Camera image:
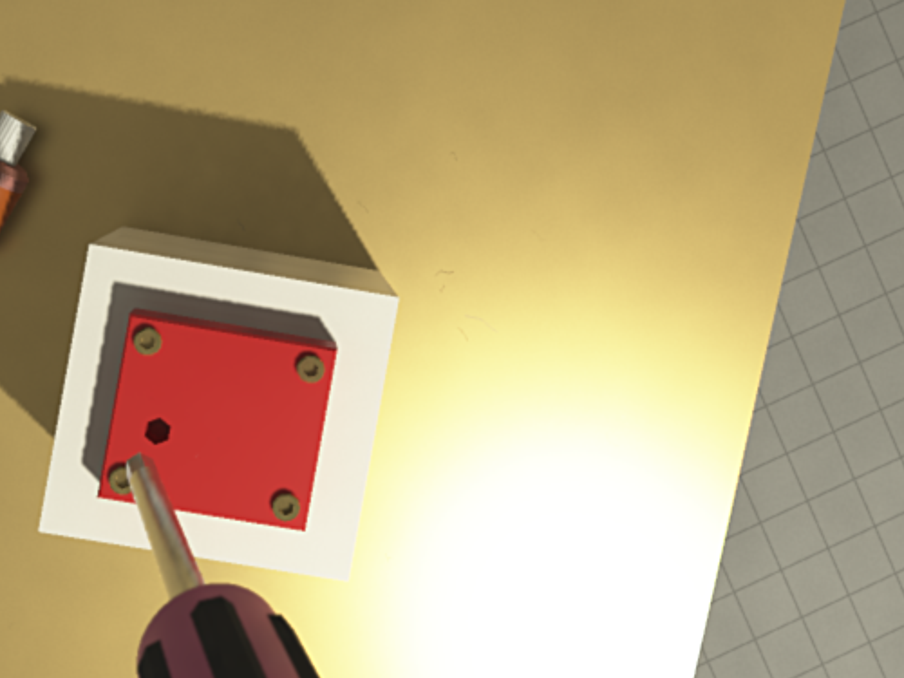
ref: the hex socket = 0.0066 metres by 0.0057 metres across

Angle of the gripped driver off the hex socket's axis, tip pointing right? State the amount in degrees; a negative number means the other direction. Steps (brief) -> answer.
Tip at [139, 466]
50 mm back along its center line: [174, 559]
If it were straight, that would be at [104, 545]
The difference has a component of 69.6 px right
At about 6.06 px/mm, that's 69.6 / 6.06 = 11.5 mm
Its tail end leans asin(11.5 / 50) = 13° that way, so its tip points left
So: -13

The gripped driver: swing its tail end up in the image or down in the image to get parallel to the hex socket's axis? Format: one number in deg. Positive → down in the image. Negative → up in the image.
-3

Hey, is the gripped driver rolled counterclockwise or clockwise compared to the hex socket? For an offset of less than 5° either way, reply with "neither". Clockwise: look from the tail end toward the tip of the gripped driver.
counterclockwise

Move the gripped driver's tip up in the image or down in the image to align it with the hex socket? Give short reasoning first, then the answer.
Tip at [139, 466], hex socket at [157, 431]
Gap along the axis ≈ 34.0 mm
Pushed straight in, it lands at [156, 428]
Its miss has a component of 3.3 px up in the image
Scale that way ≈ 4.29 px/mm
Offset = 3.3 / 4.29 = 0.8 mm
So: down

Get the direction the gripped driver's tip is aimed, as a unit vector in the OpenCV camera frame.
[-0.27, -0.07, 0.96]

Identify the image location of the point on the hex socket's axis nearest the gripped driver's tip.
[140, 469]
